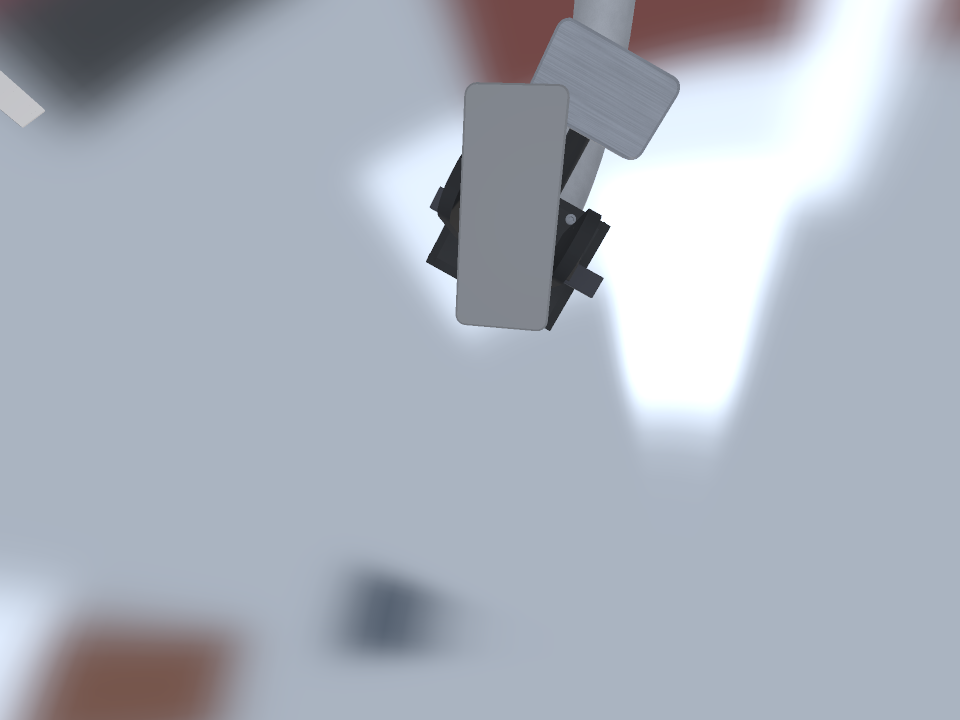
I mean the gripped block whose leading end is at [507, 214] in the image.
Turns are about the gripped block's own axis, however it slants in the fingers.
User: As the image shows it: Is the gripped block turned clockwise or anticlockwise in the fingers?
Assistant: anticlockwise

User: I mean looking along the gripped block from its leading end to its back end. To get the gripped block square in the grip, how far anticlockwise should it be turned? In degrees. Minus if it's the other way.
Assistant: -25
